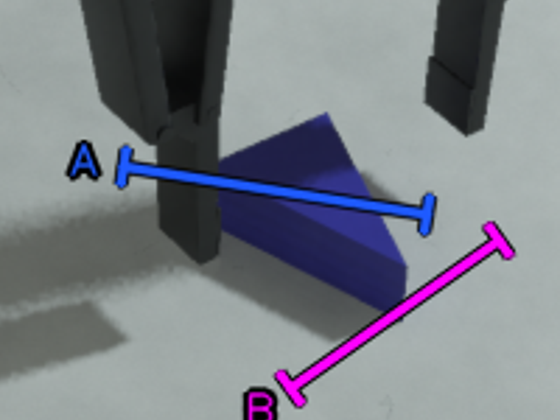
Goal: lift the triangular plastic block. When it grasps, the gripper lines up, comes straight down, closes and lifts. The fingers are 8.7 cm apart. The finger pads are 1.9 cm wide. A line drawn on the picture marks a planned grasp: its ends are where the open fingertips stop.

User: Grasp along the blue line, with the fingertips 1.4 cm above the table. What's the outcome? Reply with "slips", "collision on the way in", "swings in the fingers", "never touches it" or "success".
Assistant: success
